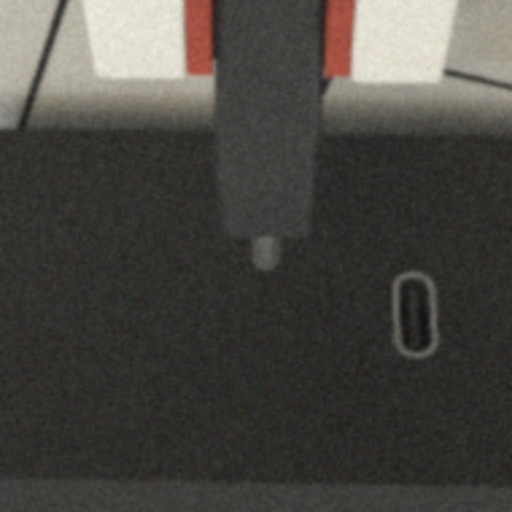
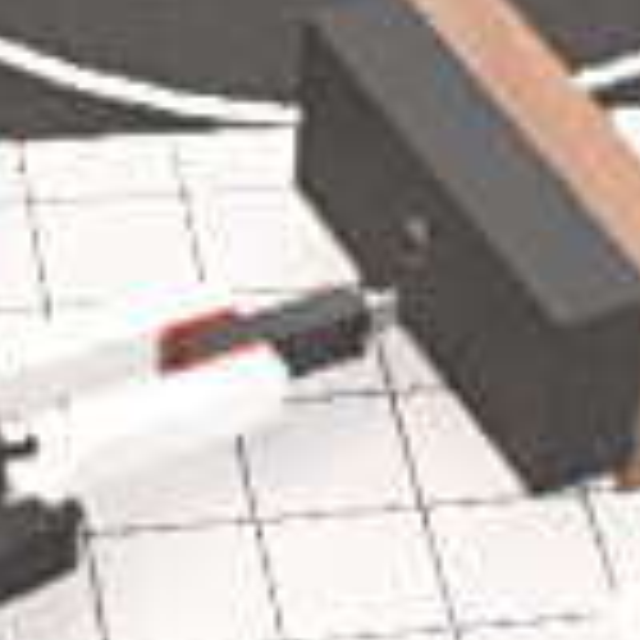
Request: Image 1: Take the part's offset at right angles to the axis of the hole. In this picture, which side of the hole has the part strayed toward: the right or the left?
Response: It has strayed toward the left.
